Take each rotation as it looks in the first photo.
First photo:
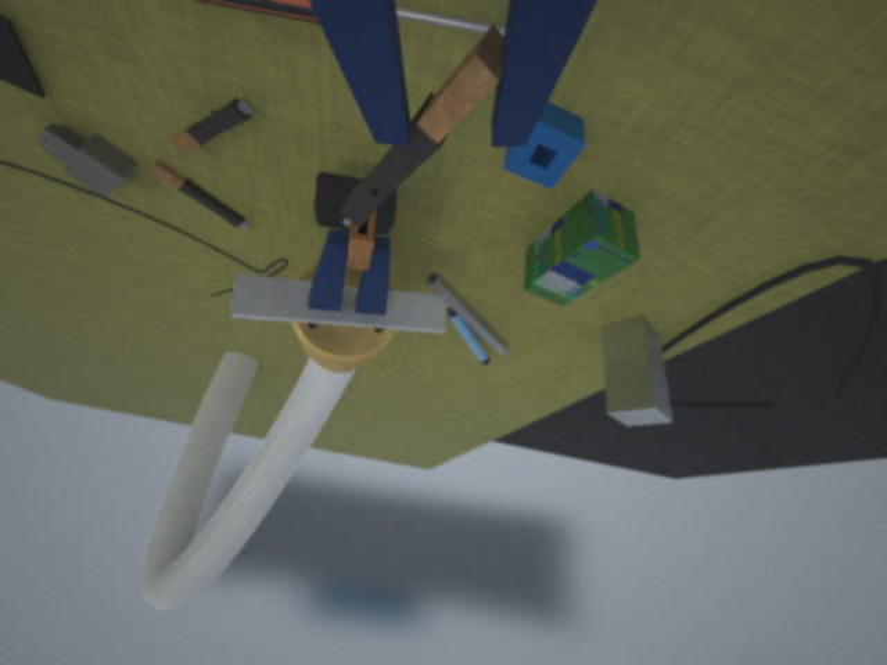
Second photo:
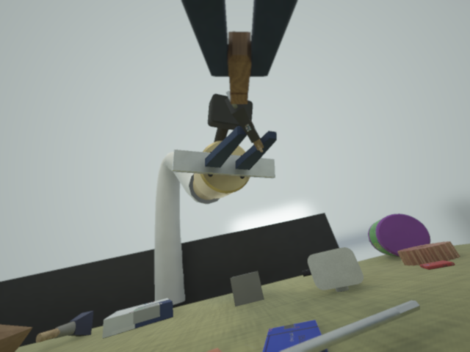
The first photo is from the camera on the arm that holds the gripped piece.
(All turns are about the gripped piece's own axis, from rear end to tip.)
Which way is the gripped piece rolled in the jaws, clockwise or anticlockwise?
Clockwise
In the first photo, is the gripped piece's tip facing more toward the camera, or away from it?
Away
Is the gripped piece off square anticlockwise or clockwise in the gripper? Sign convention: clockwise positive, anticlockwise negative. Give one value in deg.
24
